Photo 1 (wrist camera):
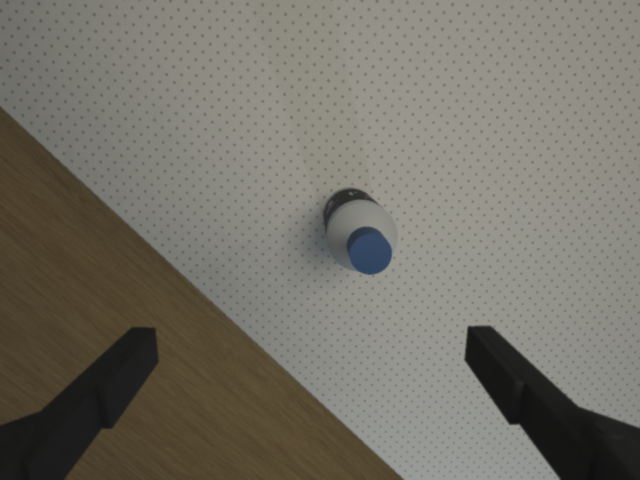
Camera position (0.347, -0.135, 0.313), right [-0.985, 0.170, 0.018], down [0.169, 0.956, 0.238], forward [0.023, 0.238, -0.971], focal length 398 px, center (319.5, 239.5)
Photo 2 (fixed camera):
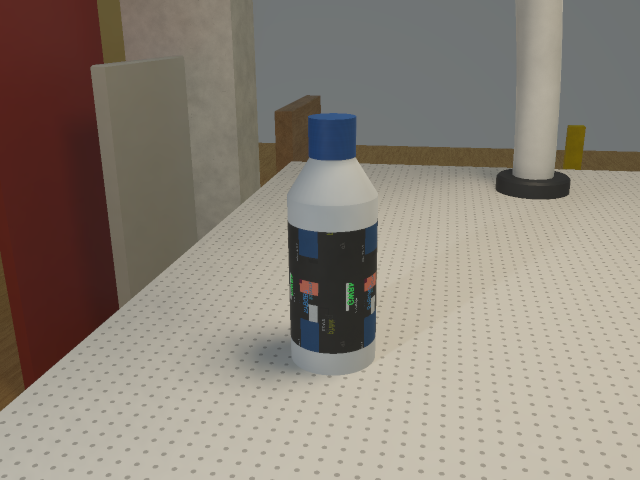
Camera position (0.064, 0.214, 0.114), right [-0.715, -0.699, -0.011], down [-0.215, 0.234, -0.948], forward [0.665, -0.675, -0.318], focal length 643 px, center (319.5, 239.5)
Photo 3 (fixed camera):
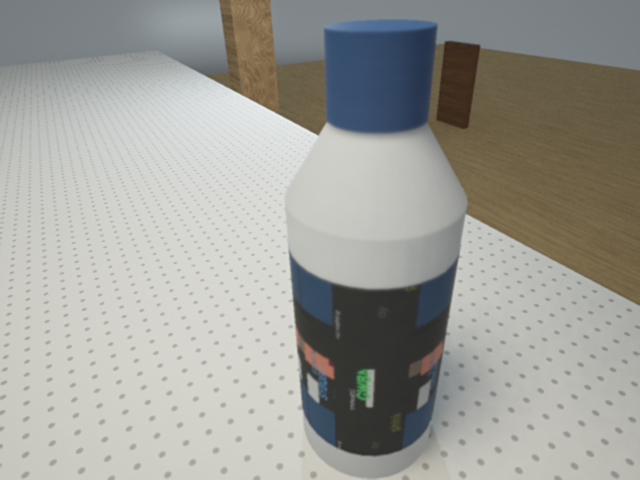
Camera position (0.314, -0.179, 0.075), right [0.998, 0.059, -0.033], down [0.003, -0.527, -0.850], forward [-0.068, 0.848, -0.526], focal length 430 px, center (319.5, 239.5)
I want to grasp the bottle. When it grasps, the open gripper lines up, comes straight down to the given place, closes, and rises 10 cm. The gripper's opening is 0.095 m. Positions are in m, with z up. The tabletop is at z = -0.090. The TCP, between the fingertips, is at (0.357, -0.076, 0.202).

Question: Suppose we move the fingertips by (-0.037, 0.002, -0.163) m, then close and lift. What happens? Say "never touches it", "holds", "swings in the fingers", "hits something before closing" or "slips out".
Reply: slips out

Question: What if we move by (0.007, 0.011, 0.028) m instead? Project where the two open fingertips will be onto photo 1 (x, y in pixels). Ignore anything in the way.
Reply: (99, 445) and (483, 441)
